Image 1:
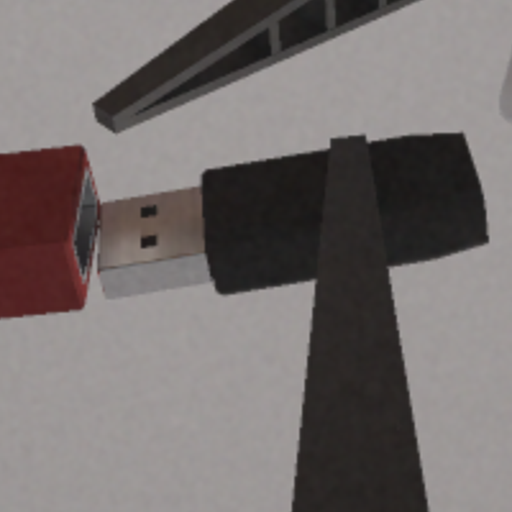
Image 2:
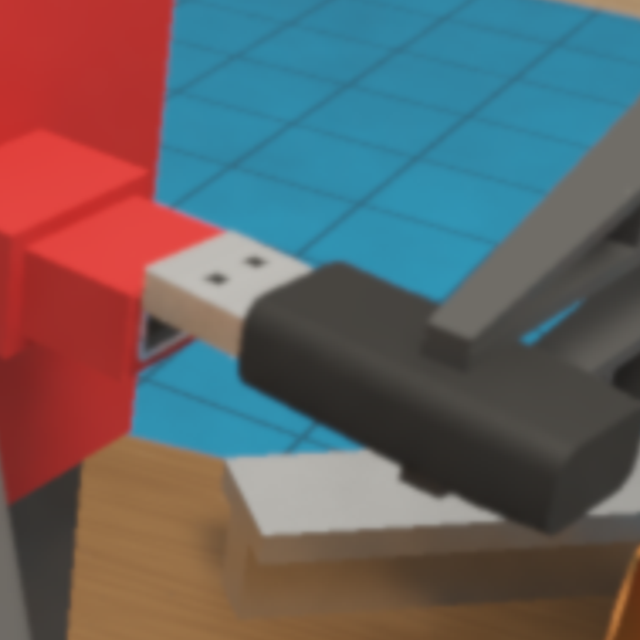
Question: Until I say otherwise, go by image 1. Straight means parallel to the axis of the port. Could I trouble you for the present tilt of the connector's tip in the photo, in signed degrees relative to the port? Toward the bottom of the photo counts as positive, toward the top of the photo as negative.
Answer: +3°
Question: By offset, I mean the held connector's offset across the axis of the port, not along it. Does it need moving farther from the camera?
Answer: No.
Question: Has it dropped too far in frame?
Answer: Yes
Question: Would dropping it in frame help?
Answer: No
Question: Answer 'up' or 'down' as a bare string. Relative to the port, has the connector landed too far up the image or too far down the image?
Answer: down
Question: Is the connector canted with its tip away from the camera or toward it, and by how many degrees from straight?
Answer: Tip toward the camera, 3°
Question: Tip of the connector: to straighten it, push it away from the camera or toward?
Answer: Away
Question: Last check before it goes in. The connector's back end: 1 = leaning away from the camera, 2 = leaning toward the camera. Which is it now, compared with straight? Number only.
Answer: 1
